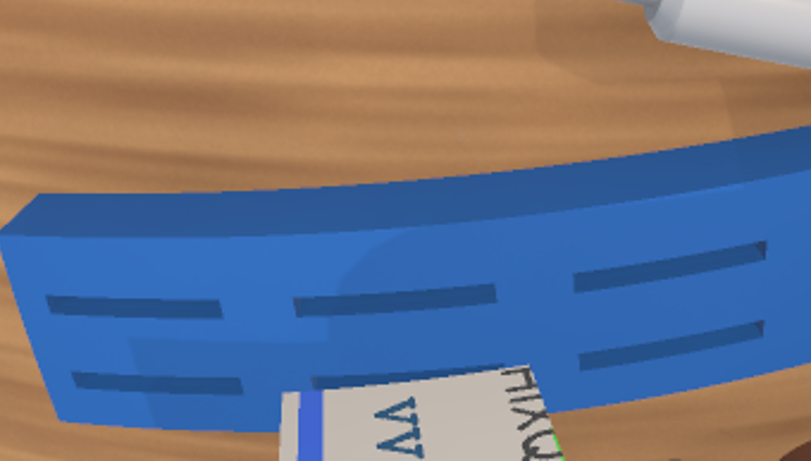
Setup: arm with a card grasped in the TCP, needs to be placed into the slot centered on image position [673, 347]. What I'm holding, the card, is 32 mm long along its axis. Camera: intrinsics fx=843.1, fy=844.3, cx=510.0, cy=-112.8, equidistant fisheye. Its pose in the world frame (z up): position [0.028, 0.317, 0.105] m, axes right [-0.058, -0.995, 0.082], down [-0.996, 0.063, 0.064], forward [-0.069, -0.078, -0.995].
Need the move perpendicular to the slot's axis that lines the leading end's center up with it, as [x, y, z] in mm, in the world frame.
[-14.7, -32.1, 0.0]

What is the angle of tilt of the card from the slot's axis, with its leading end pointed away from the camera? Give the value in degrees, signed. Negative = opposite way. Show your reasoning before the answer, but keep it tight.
Leading end at (407, 388)
10 mm back along its center line: (417, 457)
If it were straight, that would be at (404, 454)
The difference has a component of 5.2 px away from the camera
At about 8.34 px/mm, that's 5.2 / 8.34 = 0.6 mm
Its tail end leans asin(0.6 / 10) = 3° that way, so its leading end points toward the camera
=> -3

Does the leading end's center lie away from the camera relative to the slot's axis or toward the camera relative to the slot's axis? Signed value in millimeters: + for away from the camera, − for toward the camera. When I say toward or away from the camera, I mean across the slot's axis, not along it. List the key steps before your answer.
Leading end at (407, 388), slot at (673, 347)
Gap along the axis ≈ 22.3 mm
Pushed straight in, it lands at (412, 278)
Its miss has a component of 124.3 px toward the camera
Scale that way ≈ 6.47 px/mm
Offset = 124.3 / 6.47 = 19.2 mm
=> -19.2

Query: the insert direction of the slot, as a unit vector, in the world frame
[0.00, 0.00, -1.00]

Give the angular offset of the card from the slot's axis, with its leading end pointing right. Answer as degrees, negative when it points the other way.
-6

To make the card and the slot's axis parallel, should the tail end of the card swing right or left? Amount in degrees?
left, 6°

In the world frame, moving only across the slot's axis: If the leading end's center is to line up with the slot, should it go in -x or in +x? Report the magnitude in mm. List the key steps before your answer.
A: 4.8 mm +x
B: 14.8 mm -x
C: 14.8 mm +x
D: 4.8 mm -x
Move right ≈ 29.7 mm, along [0.14, -0.99, 0.00]
Move away from the camera ≈ 19.2 mm, along [-0.99, -0.14, 0.00]
x: 29.7 × 0.14 + 19.2 × -0.99 = -14.8 mm
=> B

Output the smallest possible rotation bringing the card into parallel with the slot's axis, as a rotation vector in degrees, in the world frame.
[-6, 3, 0]

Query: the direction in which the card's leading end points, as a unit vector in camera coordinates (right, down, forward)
[-0.19, -0.10, 0.98]

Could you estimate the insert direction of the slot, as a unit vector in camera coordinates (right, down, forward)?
[-0.08, -0.06, 0.99]
